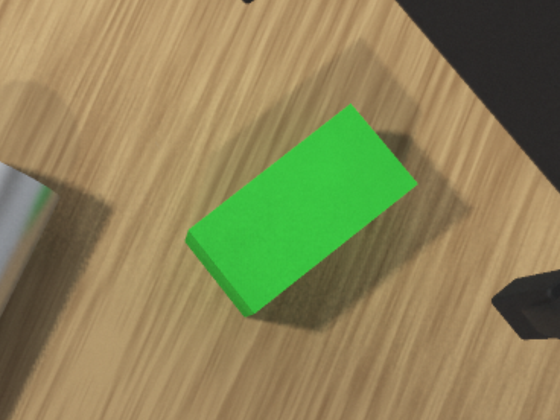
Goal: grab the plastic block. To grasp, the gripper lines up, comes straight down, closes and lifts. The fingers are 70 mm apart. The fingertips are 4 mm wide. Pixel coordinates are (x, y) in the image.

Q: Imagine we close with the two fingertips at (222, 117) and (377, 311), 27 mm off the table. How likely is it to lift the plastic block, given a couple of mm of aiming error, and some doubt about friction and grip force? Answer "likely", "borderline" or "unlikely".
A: likely
